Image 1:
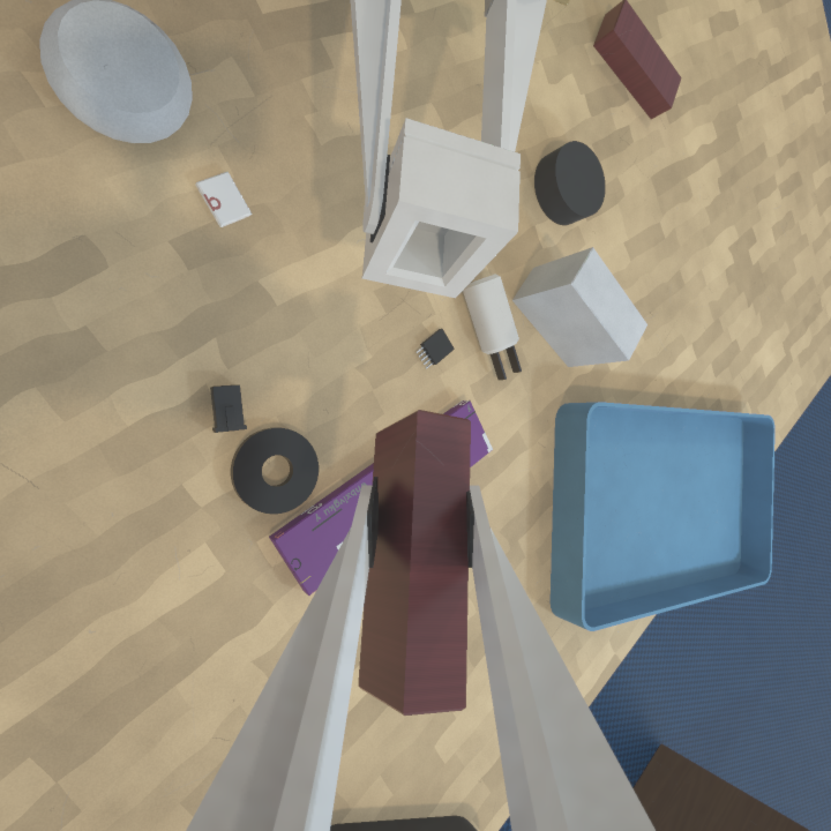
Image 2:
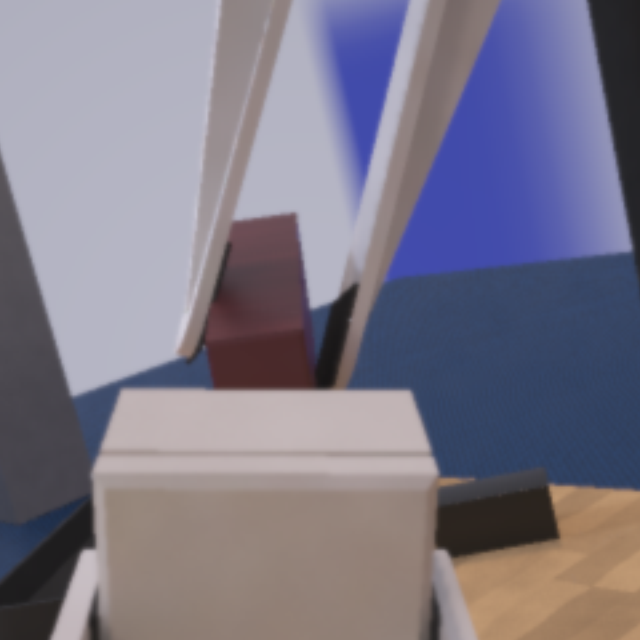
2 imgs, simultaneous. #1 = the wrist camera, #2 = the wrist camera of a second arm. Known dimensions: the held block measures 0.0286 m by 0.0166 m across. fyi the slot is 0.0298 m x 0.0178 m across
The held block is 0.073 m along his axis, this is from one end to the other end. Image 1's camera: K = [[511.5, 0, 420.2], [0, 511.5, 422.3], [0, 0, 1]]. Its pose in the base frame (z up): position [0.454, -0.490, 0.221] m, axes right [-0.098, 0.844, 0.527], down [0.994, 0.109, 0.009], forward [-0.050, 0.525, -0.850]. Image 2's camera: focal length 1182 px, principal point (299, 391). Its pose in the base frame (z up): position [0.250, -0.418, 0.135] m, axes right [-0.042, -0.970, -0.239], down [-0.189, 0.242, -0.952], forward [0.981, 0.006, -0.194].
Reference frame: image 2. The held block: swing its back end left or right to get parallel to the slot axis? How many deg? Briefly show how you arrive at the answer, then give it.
Tip at (266, 413)
50 mm back along its center line: (268, 311)
If it were straight, that would be at (267, 329)
The difference has a component of 1.0 px right
At about 4.76 px/mm, that's 1.0 / 4.76 = 0.2 mm
Its back end leans asin(0.2 / 50) = 0° that way
Answer: 0°

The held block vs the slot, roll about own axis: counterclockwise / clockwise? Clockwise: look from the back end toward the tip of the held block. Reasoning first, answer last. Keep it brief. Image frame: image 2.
Across its tip, its midline runs from (222, 419) to (310, 407)
Matched to the slot, that would run from (222, 413) to (311, 413)
So it's rolled about 9° clockwise
Answer: clockwise

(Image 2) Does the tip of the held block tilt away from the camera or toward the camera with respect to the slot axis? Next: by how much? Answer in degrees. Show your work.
Tip at (266, 413)
50 mm back along its center line: (268, 311)
If it were straight, that would be at (267, 329)
The difference has a component of 18.5 px toward the camera
At about 4.55 px/mm, that's 18.5 / 4.55 = 4.1 mm
Its back end leans asin(4.1 / 50) = 5° that way, so its tip points away from the camera
Answer: away, 5°

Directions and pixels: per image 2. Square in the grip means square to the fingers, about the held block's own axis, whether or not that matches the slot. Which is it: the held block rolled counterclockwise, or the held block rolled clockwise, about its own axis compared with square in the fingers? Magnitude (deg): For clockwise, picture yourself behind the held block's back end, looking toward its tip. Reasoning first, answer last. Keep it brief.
Across its tip, its midline runs from (222, 419) to (310, 407)
Square in the fingers, that would run from (224, 400) to (308, 426)
So it's rolled about 27° clockwise
Answer: clockwise, 27°
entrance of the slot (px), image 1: (431, 257)
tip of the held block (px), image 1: (420, 425)
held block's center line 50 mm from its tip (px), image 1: (412, 605)
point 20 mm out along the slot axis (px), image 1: (427, 317)
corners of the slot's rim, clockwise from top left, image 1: (419, 225), (477, 240), (441, 283), (392, 272)
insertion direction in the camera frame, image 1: [0.06, -0.98, 0.20]
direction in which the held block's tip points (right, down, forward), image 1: [0.04, -0.96, 0.28]
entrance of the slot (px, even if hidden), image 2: (265, 562)
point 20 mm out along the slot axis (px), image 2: (266, 497)
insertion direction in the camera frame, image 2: [0.02, 0.34, -0.94]
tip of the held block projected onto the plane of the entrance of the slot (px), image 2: (265, 562)
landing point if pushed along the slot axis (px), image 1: (431, 257)

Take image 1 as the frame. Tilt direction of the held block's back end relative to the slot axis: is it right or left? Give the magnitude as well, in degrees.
right, 1°
